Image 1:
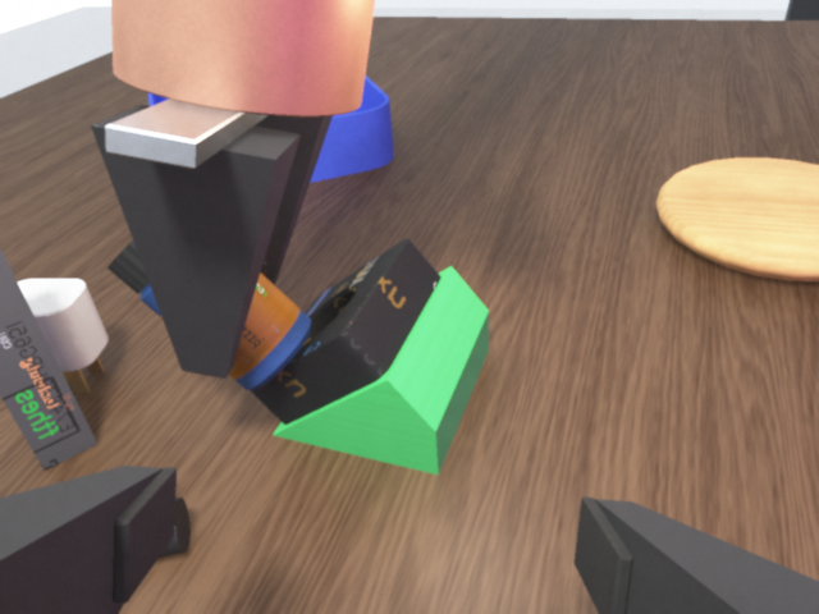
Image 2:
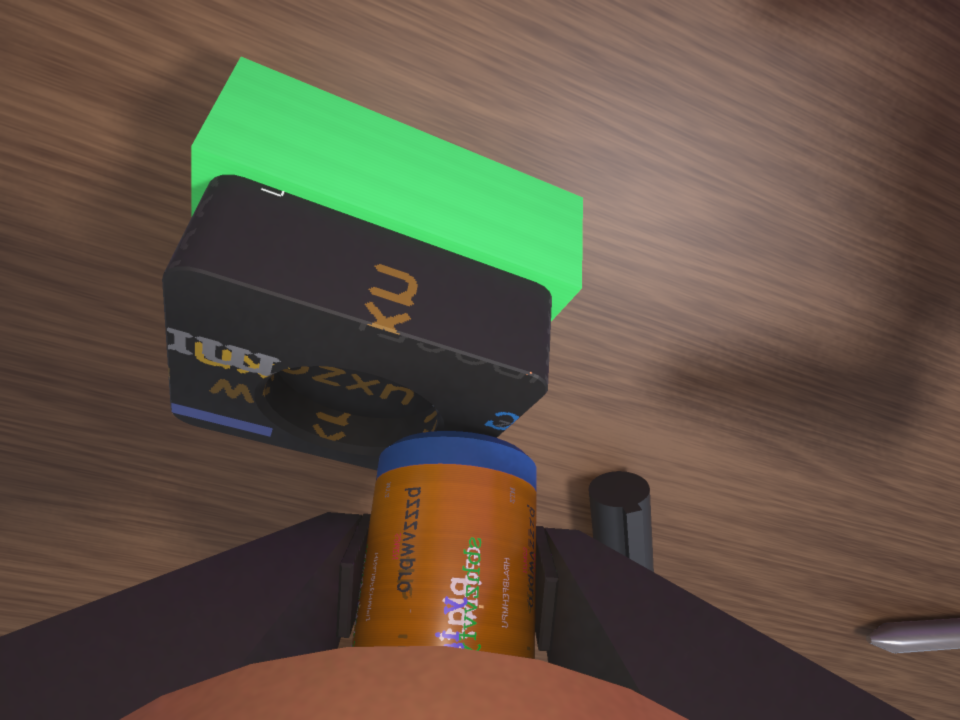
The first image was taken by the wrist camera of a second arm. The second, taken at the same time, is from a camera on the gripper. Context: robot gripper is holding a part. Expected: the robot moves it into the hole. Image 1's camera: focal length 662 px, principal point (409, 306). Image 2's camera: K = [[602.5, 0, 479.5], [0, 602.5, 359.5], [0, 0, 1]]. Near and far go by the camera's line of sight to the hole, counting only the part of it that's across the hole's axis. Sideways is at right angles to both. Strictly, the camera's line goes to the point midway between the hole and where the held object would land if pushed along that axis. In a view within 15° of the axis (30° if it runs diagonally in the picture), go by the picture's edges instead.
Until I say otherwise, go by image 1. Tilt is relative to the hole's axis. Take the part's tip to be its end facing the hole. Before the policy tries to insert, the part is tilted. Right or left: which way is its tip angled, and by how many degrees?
Right, 3.9 degrees
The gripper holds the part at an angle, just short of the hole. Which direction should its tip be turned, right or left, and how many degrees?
Left, 3.9 degrees
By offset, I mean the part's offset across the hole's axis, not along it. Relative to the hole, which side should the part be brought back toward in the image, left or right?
Right
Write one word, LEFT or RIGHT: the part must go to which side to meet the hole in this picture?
RIGHT
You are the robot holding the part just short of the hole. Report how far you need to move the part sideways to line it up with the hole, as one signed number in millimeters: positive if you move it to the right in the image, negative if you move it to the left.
+18.7 mm
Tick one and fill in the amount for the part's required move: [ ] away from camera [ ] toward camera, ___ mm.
Away from camera, 15.0 mm
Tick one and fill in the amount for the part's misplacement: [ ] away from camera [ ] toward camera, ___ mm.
Toward camera, 15.0 mm
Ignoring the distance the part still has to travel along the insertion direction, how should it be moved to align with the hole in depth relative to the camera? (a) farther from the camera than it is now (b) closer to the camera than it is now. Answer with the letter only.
a
